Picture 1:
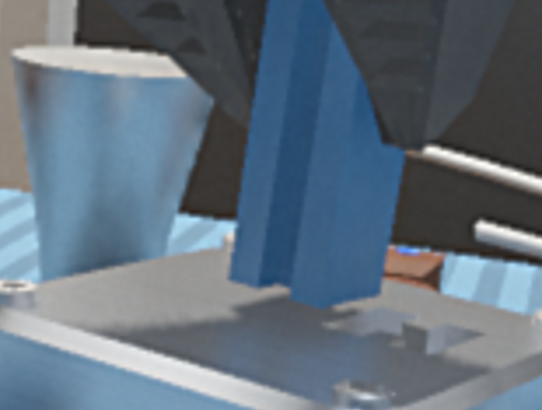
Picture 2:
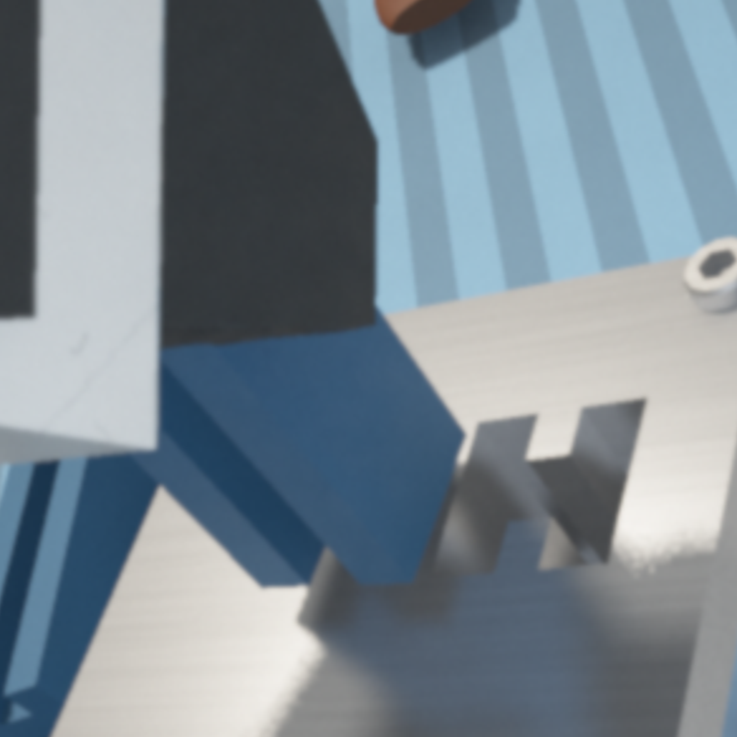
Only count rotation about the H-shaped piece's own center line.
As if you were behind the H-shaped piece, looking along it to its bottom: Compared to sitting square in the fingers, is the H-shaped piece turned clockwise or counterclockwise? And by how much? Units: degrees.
4.4° counterclockwise
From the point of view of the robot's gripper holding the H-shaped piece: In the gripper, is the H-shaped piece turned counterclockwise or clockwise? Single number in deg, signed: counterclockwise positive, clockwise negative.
4.4
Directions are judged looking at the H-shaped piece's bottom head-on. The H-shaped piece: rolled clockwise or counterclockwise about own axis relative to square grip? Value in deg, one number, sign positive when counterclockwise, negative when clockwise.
-4.4
